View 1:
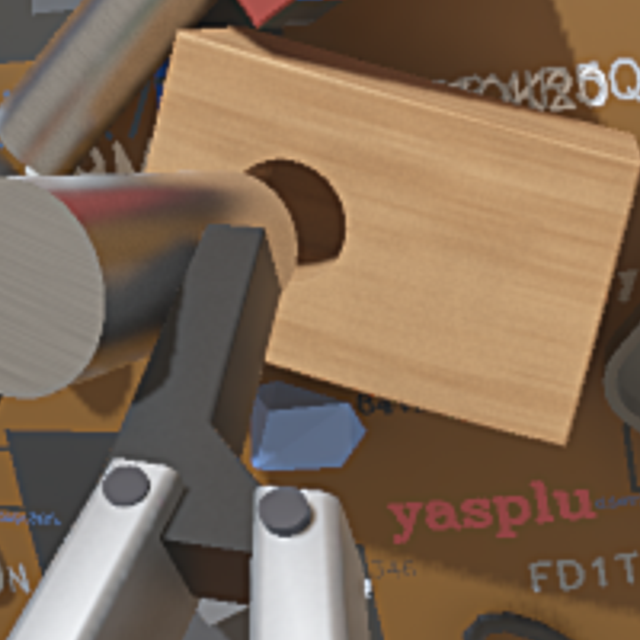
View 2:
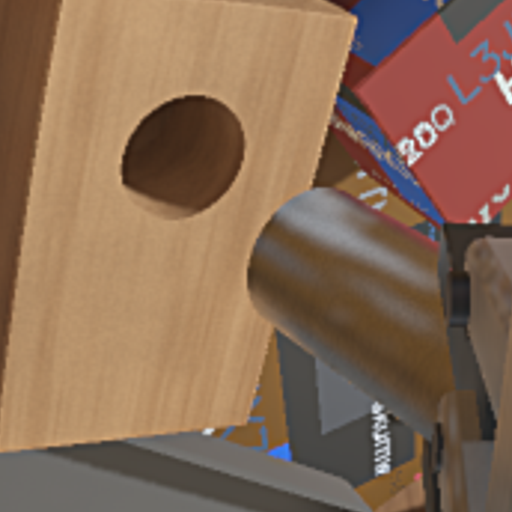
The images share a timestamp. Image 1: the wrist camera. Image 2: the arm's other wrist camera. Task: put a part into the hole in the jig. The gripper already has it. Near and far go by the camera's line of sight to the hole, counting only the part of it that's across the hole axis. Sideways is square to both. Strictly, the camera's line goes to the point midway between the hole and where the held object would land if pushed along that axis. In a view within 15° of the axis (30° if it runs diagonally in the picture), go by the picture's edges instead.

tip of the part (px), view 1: (227, 244)
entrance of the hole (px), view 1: (283, 222)
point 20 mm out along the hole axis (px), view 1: (251, 245)
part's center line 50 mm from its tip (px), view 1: (61, 278)
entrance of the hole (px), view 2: (184, 158)
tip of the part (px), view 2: (309, 258)
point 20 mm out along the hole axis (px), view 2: (238, 209)
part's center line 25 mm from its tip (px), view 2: (426, 334)
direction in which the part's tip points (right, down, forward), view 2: [-0.61, -0.44, 0.66]
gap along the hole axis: 36 mm
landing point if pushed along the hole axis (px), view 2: (203, 160)
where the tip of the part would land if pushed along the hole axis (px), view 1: (289, 203)
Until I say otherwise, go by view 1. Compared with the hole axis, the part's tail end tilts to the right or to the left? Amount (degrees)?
left, 3°
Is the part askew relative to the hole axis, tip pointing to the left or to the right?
right
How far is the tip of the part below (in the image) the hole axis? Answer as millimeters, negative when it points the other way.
-3
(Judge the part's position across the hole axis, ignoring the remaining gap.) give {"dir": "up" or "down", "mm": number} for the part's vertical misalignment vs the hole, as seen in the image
{"dir": "up", "mm": 3}
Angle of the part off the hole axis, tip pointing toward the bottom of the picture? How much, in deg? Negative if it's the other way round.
7
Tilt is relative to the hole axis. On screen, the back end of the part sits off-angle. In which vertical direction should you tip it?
Down
